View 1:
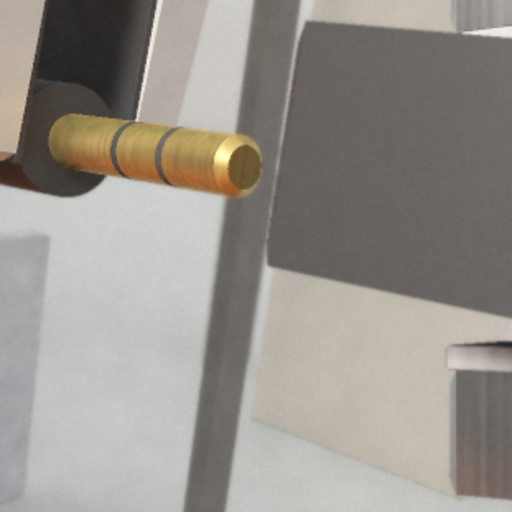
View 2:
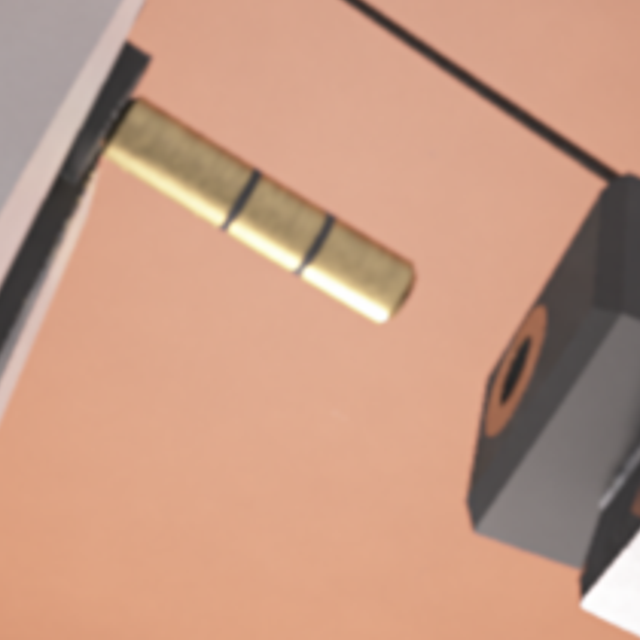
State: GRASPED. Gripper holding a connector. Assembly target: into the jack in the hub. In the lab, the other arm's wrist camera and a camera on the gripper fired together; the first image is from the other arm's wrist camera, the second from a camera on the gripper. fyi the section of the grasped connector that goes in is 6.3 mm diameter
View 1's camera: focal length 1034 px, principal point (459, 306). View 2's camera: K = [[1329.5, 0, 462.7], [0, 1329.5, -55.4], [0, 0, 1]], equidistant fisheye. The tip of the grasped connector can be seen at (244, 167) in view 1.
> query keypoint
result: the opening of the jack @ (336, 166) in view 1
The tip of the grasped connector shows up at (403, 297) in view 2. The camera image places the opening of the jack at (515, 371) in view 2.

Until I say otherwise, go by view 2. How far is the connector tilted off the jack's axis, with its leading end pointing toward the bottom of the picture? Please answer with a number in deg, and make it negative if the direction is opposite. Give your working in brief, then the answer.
Leading end at (403, 297)
20 mm back along its center line: (210, 181)
If it were straight, that would be at (197, 207)
The difference has a component of 29.1 px toward the top of the picture
At about 11.25 px/mm, that's 29.1 / 11.25 = 2.6 mm
Its rear end leans asin(2.6 / 20) = 7° that way, so its leading end points toward the bottom of the picture
Final answer: 7
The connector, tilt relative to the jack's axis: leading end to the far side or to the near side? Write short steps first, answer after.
If it were straight, the connector would be seen about 84° from end-on
It's seen about 78° from end-on
Its rear end leans 84 - 78 = 6° to the near side, so its leading end points to the far side
Final answer: far side
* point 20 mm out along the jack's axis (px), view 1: (172, 140)
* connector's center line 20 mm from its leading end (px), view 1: (121, 148)
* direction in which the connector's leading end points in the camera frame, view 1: [0.80, 0.18, -0.57]
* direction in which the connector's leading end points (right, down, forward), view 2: [0.84, 0.54, 0.11]
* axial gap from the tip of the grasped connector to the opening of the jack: 12.0 mm
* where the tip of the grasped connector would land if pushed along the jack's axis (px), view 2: (525, 346)
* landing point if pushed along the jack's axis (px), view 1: (345, 184)
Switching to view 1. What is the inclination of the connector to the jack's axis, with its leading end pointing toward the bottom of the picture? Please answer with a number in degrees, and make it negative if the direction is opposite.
-1
